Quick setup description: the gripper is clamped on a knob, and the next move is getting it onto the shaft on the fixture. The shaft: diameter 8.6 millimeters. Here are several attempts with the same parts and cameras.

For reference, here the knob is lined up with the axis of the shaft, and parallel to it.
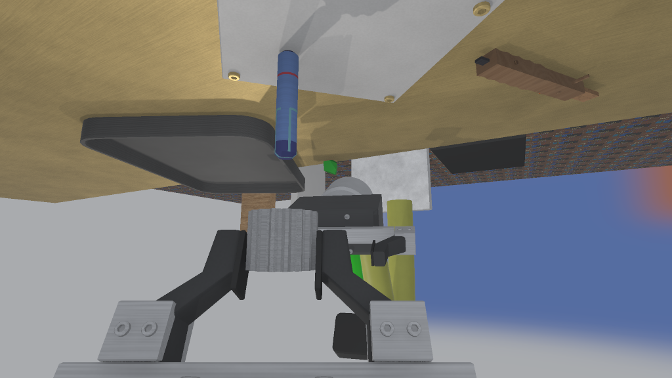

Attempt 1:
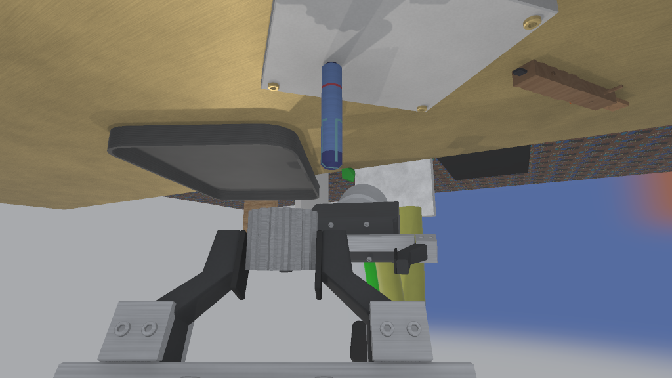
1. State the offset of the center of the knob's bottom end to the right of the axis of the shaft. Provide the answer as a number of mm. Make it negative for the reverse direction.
-18
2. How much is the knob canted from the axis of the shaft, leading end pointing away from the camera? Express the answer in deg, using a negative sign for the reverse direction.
0
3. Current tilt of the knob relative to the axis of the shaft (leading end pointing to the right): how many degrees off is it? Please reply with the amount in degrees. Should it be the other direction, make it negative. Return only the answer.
0
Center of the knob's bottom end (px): (283, 212)
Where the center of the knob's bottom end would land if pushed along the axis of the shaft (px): (285, 167)

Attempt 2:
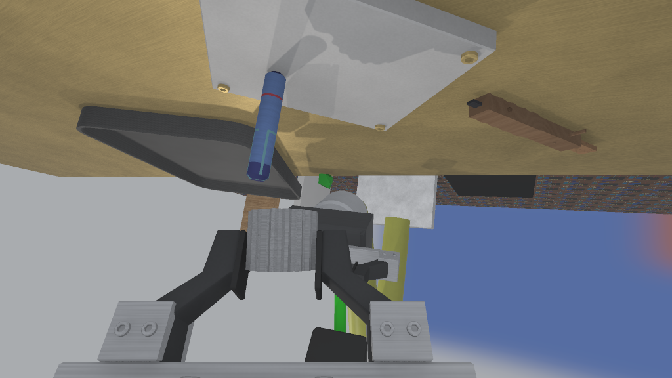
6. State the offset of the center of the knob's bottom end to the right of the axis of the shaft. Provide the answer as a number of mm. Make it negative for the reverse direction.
12
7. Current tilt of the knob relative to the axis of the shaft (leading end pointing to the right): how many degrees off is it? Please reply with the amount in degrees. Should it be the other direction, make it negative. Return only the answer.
-7
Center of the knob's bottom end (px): (283, 212)
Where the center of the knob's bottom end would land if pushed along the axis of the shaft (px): (288, 184)

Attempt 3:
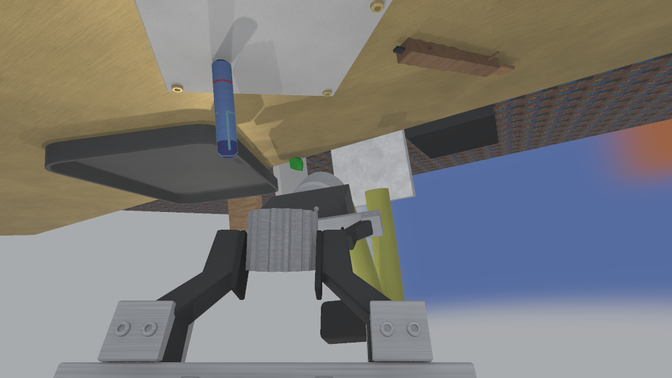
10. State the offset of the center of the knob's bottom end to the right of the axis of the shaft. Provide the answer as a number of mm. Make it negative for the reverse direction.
20
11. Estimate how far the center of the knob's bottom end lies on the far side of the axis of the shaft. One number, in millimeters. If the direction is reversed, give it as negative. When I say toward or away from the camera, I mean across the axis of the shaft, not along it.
-19
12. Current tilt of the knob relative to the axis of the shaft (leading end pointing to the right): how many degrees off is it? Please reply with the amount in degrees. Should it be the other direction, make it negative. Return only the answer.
7
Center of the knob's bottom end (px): (283, 212)
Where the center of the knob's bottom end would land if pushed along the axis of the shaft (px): (276, 139)
